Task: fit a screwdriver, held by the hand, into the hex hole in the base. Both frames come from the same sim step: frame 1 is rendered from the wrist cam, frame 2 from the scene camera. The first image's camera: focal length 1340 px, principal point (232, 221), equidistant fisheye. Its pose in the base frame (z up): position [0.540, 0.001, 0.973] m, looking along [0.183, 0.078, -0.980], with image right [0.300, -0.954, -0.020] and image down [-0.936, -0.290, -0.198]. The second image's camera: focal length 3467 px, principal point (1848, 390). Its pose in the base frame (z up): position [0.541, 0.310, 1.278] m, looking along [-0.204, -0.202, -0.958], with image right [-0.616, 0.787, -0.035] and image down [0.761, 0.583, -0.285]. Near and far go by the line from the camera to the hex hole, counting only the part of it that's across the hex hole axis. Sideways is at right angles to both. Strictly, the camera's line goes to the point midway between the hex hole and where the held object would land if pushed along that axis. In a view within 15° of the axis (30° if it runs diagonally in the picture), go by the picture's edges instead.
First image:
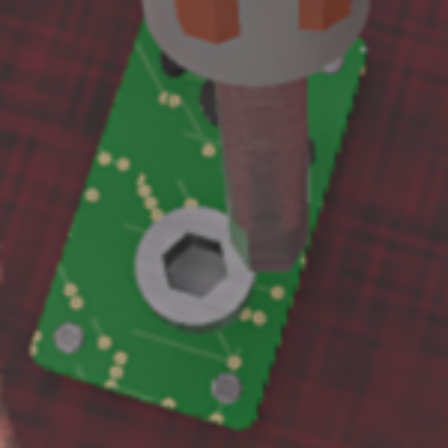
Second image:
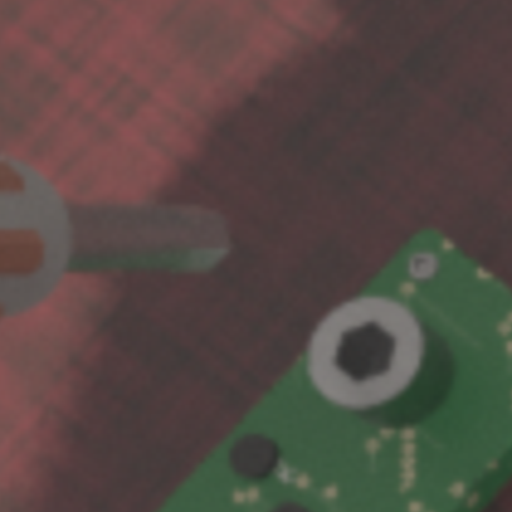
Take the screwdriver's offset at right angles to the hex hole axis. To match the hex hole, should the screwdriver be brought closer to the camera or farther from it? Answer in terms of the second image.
Closer
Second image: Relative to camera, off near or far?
Far
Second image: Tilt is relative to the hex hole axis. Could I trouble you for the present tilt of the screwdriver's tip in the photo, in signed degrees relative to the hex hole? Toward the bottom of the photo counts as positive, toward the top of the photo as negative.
-19°
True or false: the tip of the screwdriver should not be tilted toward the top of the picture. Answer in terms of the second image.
True
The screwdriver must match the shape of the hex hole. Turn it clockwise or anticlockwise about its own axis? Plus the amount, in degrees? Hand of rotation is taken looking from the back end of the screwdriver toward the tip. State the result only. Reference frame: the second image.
clockwise, 17 deg
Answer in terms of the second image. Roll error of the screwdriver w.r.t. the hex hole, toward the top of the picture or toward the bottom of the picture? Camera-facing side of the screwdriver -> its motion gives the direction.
up
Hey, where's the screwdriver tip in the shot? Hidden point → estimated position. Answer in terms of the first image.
(269, 244)
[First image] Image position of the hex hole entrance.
(194, 265)
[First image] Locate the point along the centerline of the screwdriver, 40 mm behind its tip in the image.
(258, 36)
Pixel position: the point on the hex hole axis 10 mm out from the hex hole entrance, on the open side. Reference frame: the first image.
(191, 253)
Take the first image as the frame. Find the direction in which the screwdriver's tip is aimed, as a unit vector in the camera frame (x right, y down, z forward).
[0.05, 0.52, 0.86]
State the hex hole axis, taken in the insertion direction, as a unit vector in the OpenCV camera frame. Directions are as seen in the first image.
[0.02, 0.20, 0.98]
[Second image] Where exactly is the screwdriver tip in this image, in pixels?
(204, 237)
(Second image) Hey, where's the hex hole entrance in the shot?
(365, 351)
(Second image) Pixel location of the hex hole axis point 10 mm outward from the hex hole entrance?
(335, 332)
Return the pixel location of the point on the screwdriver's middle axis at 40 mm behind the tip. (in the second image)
(26, 237)
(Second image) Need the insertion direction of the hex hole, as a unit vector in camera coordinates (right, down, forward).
[0.03, 0.29, 0.96]
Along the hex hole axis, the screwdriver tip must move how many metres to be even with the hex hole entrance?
0.034 m
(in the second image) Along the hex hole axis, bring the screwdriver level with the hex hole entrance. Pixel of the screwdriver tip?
(313, 310)
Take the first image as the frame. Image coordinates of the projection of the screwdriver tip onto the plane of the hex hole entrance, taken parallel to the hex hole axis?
(268, 286)
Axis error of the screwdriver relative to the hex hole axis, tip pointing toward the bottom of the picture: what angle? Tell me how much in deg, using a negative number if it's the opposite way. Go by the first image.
20
